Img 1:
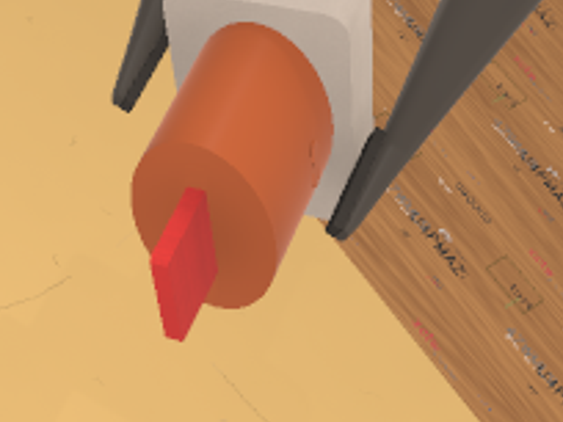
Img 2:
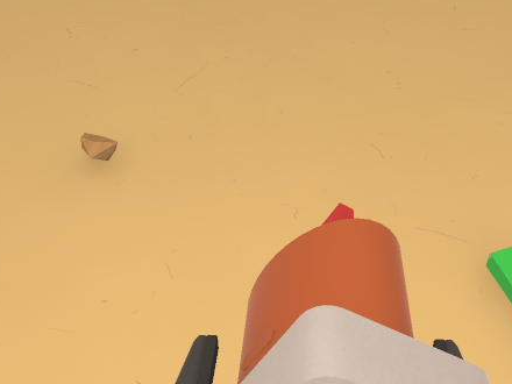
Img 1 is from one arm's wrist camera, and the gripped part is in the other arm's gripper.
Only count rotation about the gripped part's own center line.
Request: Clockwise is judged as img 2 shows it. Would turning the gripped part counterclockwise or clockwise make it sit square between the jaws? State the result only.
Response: Counterclockwise
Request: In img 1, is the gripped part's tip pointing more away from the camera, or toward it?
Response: Toward
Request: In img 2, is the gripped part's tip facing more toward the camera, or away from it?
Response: Away
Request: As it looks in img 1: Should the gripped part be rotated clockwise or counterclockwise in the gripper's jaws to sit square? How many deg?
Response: Clockwise, 30°
